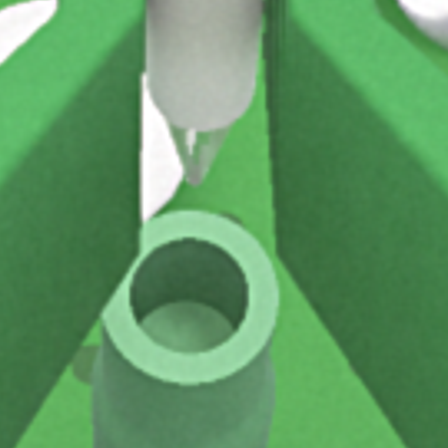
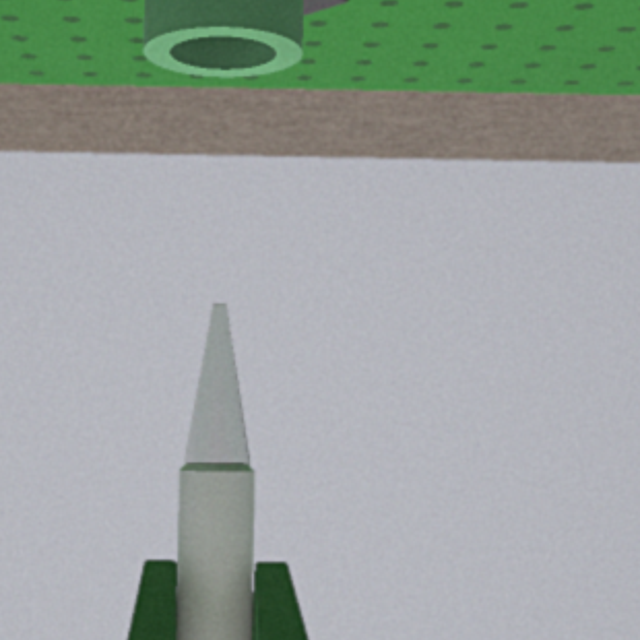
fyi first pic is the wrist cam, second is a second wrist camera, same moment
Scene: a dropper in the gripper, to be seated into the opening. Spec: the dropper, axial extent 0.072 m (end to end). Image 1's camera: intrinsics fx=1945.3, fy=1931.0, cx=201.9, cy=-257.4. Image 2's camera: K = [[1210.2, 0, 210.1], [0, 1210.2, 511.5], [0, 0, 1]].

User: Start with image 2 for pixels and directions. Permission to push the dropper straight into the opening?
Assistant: Yes. It's lined up and straight, so slide it straight in.
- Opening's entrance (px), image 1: (189, 294)
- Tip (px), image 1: (194, 177)
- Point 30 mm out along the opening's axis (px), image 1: (196, 189)
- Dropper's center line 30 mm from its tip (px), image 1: (202, 40)
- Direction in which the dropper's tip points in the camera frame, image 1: [-0.03, 0.59, 0.80]
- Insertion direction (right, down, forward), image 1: [-0.03, 0.59, 0.80]
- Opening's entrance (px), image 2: (222, 53)
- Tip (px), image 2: (219, 303)
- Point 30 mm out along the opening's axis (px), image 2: (218, 288)
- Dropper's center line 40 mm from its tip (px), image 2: (214, 606)
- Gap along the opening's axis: 32 mm
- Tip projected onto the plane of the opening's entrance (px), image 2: (224, 54)
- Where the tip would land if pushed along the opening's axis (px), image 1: (187, 291)
